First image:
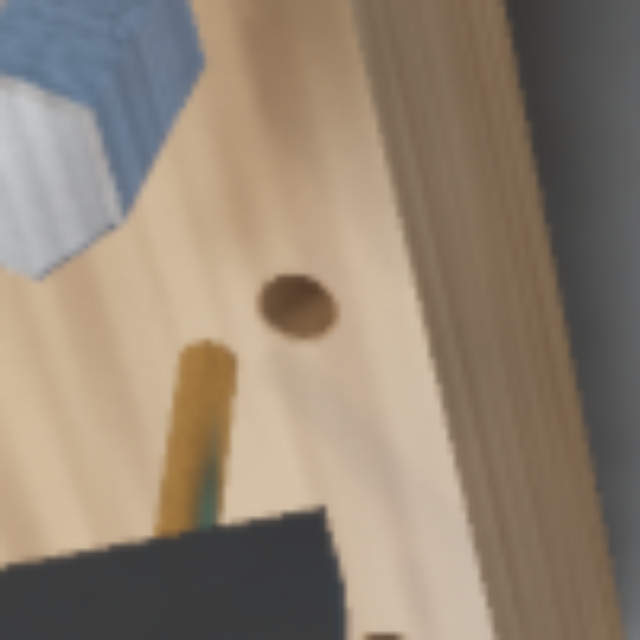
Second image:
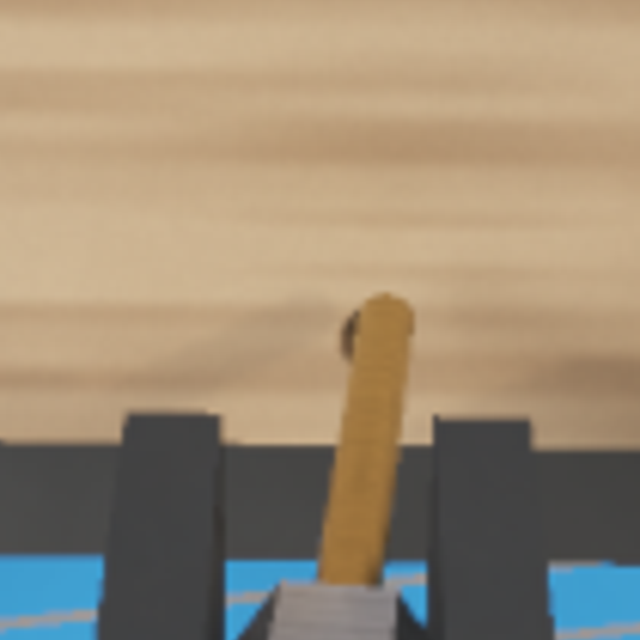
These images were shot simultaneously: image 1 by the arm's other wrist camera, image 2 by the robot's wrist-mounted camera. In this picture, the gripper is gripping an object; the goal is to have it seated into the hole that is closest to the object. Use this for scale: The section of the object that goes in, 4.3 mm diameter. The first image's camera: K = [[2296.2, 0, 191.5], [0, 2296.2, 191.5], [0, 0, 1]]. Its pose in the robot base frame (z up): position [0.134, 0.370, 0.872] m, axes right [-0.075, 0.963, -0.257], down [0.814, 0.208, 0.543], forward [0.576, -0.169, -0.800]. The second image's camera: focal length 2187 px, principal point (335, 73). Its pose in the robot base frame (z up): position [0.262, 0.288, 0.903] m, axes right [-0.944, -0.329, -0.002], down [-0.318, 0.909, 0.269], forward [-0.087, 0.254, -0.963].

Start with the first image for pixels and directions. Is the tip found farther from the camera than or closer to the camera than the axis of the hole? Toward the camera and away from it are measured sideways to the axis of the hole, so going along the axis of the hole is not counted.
farther
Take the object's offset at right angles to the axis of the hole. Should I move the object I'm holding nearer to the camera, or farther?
I should move it nearer.
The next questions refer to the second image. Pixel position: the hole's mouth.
(376, 341)
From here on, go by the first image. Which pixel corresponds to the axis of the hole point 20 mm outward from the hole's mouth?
(230, 485)
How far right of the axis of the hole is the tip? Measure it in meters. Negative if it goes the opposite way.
-0.0045
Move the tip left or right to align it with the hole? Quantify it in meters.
right, 0.0045 m
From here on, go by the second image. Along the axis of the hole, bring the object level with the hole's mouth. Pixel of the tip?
(384, 284)
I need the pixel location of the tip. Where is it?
(386, 318)
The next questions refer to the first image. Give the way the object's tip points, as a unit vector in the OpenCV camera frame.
[0.09, -0.60, 0.80]
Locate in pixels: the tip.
(208, 363)
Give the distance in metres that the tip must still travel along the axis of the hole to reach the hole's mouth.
0.0071 m
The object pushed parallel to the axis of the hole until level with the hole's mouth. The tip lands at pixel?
(232, 305)
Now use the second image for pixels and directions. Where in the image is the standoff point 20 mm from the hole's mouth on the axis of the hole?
(381, 449)
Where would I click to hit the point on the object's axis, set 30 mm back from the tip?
(352, 559)
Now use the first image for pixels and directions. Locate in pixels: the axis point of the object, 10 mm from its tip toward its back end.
(196, 461)
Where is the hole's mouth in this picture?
(297, 308)
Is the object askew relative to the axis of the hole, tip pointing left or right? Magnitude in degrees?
left, 10°
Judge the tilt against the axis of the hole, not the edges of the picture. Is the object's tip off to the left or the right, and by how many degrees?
The left, 10°
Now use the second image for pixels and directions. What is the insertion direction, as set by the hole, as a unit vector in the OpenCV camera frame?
[0.00, -0.27, 0.96]
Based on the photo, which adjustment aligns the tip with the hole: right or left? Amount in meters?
left, 0.0009 m
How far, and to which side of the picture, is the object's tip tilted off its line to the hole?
6° to the right
